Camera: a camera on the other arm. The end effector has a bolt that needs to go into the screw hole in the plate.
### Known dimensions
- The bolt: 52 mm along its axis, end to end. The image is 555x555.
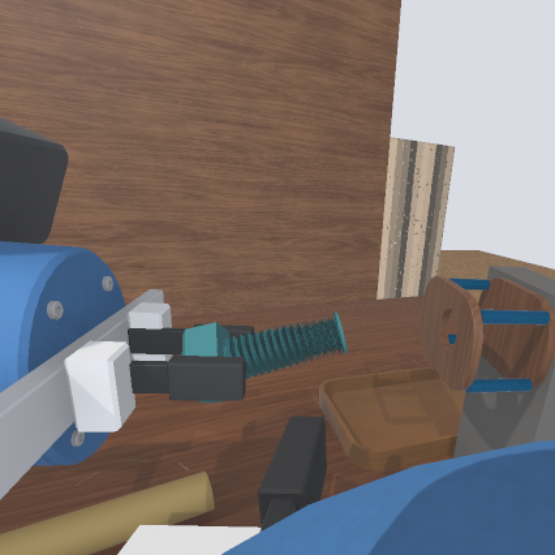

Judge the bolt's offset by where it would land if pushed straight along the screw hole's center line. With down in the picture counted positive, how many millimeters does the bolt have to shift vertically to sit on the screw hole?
-2 mm
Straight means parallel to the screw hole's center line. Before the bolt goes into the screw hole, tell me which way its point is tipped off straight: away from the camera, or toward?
Toward
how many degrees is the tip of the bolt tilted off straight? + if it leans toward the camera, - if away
+4°
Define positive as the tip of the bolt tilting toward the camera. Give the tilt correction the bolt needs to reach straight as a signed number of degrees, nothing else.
-4
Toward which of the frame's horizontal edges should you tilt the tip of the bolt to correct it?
Toward the bottom edge
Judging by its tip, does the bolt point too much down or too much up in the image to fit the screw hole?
up
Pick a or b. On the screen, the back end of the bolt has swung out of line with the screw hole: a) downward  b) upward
a
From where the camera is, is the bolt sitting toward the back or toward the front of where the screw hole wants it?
front
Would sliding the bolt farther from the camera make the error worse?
No
